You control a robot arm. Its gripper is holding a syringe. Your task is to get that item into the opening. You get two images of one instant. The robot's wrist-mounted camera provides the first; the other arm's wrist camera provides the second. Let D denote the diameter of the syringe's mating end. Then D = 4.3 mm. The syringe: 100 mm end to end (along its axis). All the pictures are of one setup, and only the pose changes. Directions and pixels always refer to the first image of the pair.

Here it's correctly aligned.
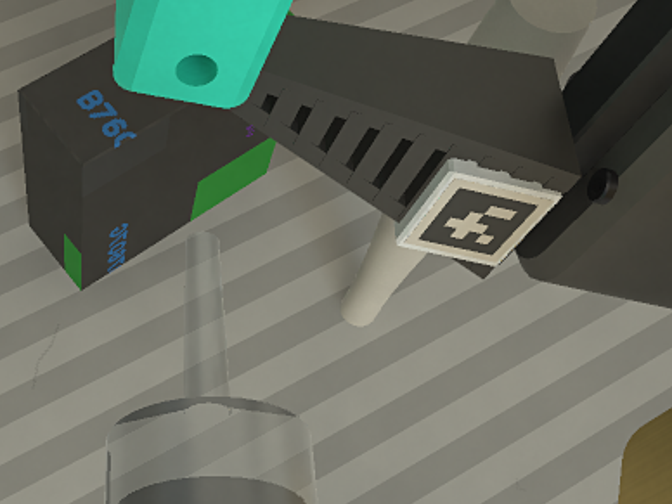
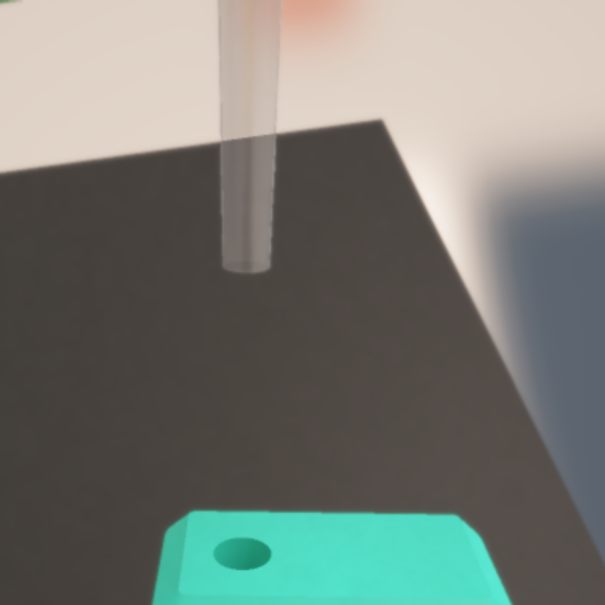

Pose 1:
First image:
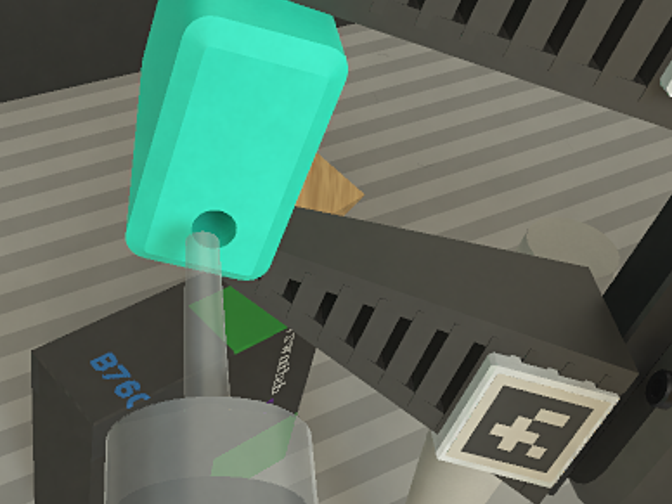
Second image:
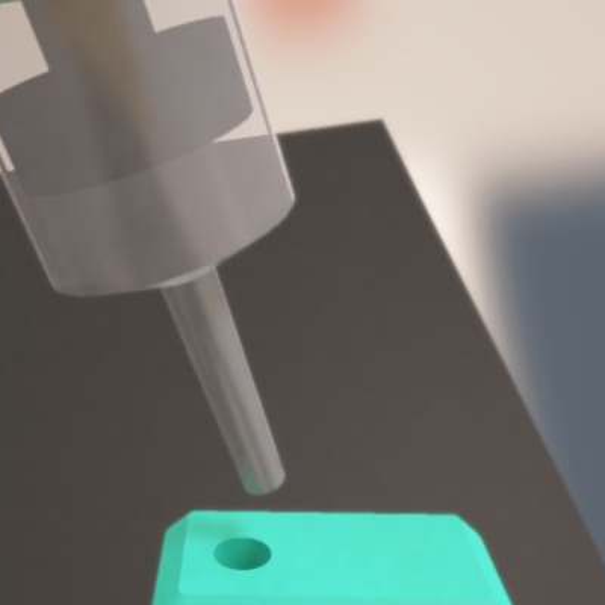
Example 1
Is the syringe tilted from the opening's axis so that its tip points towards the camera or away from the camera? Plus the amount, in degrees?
towards, 20°
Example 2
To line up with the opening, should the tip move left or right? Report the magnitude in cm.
right, 0.13 cm
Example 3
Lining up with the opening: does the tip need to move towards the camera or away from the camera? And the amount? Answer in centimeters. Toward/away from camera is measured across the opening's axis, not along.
away, 0.23 cm
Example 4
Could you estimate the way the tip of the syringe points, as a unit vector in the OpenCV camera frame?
[0.00, -0.85, 0.53]

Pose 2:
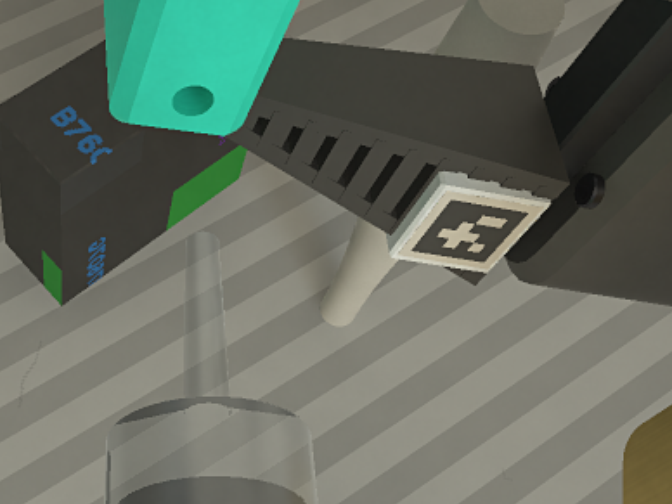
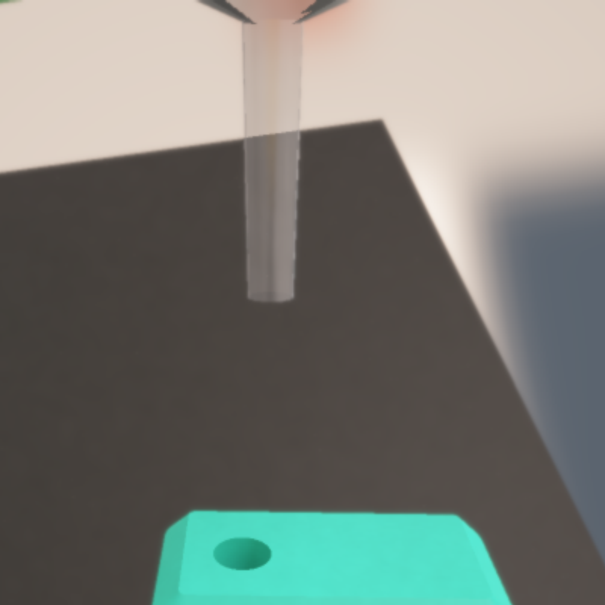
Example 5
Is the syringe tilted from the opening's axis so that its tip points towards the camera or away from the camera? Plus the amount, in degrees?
0°
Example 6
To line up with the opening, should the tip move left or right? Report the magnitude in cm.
right, 0.07 cm
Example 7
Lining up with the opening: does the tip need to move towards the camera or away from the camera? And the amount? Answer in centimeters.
away, 0.23 cm
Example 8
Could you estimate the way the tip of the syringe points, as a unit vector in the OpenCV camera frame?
[0.00, -0.85, 0.53]

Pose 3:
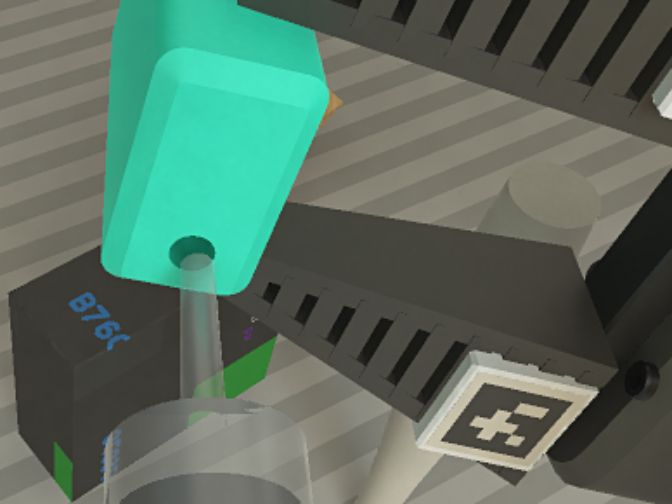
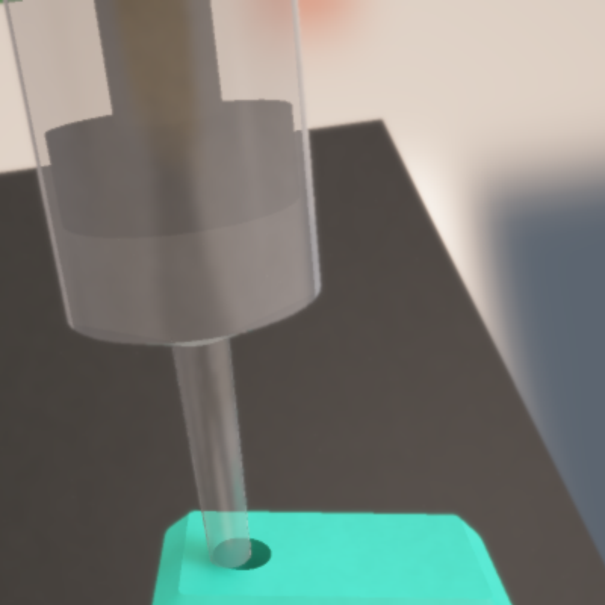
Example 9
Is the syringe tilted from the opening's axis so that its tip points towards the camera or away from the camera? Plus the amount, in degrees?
towards, 7°
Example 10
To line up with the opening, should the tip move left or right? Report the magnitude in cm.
left, 0.05 cm
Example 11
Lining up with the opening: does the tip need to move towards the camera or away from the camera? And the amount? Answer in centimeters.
towards, 0.12 cm
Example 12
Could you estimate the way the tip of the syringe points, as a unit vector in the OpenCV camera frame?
[0.00, -0.80, 0.61]

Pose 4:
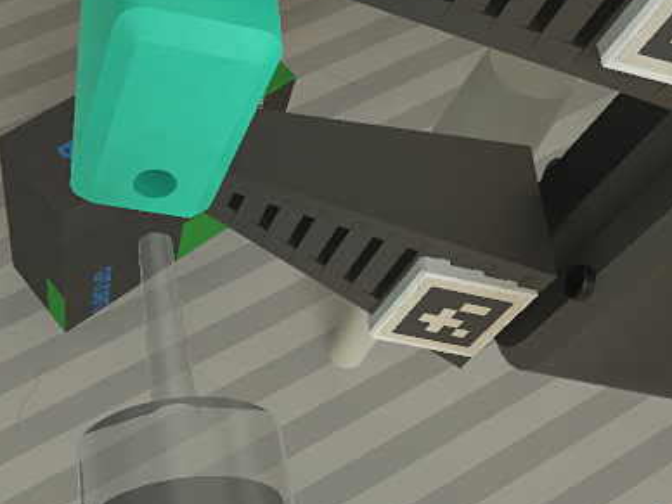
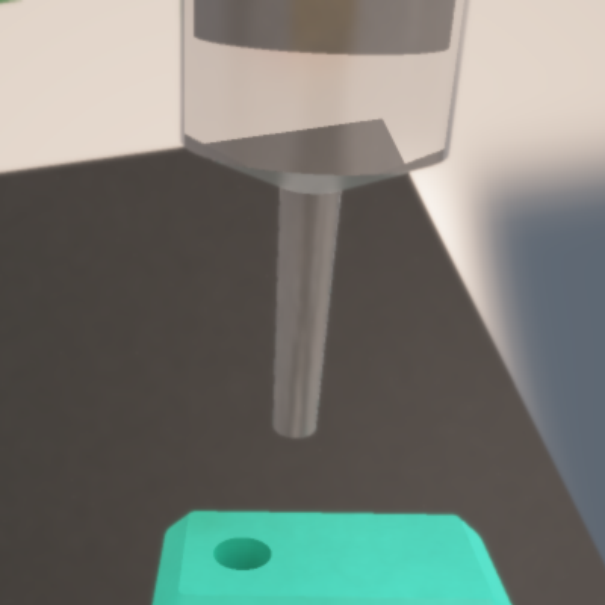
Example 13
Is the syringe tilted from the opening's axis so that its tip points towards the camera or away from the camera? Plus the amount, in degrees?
0°
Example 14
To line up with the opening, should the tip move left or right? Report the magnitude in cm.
0.00 cm
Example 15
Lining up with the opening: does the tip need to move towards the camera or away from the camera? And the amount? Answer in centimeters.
away, 0.41 cm
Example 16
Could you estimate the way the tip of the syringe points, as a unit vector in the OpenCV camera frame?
[-0.09, -0.84, 0.53]

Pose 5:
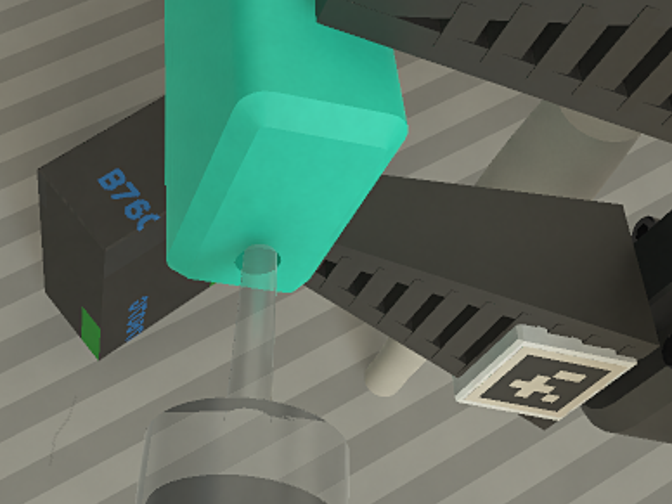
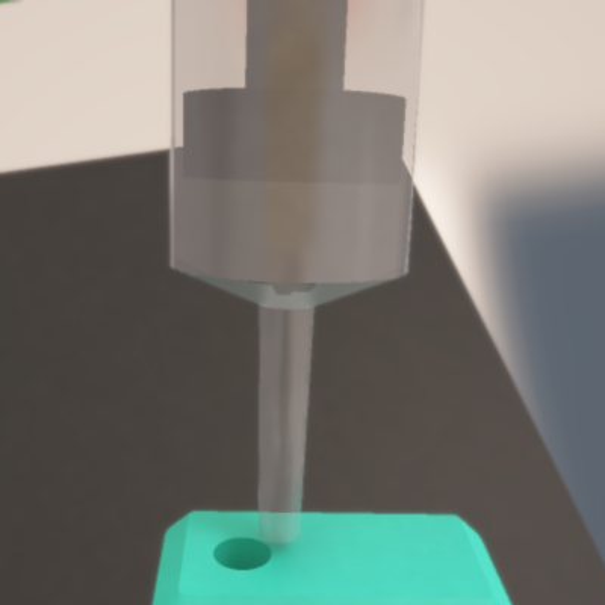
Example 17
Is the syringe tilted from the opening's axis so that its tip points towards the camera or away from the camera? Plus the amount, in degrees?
away, 3°
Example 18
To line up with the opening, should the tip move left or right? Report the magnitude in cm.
left, 0.03 cm
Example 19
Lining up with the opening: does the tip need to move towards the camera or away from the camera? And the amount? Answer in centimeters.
away, 0.31 cm
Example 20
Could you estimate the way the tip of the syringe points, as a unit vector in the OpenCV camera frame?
[0.12, -0.82, 0.56]
